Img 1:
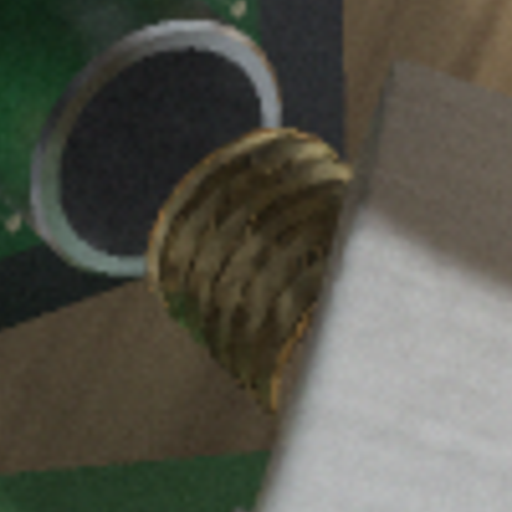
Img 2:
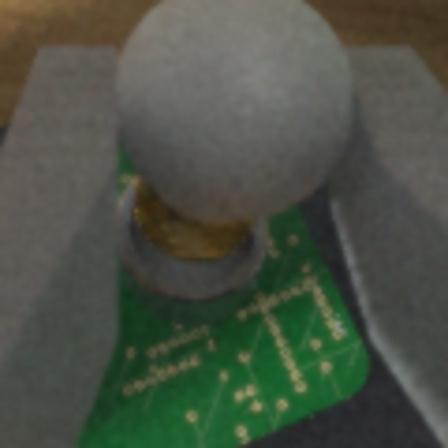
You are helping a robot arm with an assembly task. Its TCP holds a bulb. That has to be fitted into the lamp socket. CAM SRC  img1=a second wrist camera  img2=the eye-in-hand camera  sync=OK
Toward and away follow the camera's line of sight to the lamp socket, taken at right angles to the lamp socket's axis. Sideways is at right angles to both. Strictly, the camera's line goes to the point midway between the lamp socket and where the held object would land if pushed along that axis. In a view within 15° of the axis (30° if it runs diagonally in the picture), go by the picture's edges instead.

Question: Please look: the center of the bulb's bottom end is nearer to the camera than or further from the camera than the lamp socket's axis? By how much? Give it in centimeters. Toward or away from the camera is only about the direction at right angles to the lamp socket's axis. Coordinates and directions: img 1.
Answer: further, 0.02 cm
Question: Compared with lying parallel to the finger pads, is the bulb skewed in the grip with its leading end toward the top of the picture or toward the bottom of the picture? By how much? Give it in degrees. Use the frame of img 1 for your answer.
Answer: up, 5°
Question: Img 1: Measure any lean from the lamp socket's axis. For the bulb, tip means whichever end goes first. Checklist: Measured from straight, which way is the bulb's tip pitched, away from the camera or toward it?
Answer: The tip is pitched 9° toward the camera.
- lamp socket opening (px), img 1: (162, 154)
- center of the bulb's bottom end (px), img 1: (236, 218)
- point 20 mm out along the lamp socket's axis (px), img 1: (370, 341)
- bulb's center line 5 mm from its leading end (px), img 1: (293, 274)
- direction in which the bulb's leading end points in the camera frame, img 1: [-0.61, -0.58, 0.54]
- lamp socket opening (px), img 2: (192, 224)
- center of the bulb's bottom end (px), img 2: (194, 204)
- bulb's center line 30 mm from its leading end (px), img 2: (243, 69)
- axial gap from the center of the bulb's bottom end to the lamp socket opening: 0.73 cm
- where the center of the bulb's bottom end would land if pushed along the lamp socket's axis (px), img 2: (192, 222)
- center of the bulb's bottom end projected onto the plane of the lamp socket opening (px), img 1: (165, 154)
